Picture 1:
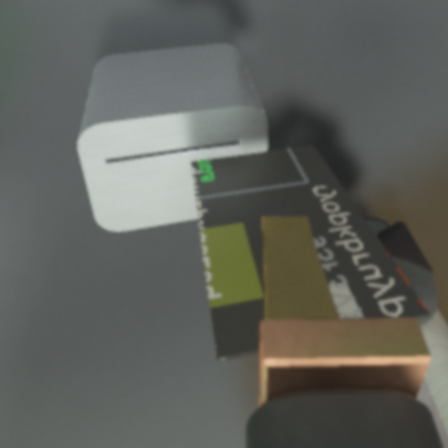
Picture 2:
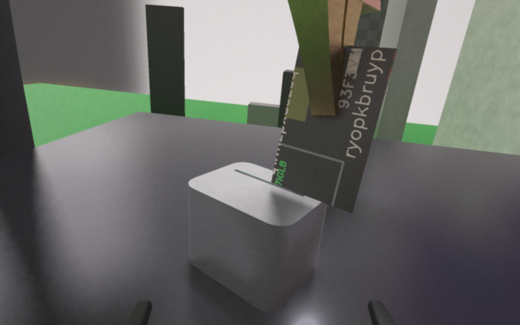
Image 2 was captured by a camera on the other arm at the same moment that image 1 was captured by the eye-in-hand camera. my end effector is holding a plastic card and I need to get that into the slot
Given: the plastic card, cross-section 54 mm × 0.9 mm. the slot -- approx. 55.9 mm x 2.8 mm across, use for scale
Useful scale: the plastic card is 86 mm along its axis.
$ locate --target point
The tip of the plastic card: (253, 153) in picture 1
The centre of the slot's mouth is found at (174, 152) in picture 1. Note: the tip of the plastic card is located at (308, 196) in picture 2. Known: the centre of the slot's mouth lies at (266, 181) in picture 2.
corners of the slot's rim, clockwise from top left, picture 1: (105, 159), (240, 140), (240, 145), (106, 164)
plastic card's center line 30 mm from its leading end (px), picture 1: (270, 195)
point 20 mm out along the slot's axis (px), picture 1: (177, 187)
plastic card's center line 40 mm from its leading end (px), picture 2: (324, 130)
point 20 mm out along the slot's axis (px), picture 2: (269, 153)
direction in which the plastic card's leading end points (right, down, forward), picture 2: [-0.19, 0.96, 0.21]
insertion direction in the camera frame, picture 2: [-0.08, 0.93, 0.35]
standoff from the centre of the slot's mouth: 3 mm
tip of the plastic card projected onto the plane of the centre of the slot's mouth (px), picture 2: (307, 201)
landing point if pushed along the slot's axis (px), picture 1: (252, 149)

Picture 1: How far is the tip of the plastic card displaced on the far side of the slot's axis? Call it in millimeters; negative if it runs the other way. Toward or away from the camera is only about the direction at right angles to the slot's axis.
8

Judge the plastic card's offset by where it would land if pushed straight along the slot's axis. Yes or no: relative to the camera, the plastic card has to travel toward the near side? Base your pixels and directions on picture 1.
Yes

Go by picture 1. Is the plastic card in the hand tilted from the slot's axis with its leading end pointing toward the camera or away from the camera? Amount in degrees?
away, 10°

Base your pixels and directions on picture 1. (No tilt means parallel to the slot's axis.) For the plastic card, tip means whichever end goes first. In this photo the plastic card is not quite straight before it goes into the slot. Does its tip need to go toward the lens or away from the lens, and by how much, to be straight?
Toward the lens, 10°

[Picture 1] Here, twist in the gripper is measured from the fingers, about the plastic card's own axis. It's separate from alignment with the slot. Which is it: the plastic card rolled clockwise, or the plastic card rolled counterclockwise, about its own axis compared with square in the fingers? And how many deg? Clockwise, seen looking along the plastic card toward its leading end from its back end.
0°

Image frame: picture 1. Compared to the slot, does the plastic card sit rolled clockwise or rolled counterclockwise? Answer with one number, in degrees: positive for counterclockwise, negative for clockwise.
-1

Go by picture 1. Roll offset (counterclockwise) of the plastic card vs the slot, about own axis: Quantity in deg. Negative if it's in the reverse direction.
-1

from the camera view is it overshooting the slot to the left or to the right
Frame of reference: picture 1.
to the right

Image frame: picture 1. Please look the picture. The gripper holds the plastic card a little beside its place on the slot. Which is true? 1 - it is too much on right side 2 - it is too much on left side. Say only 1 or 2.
1
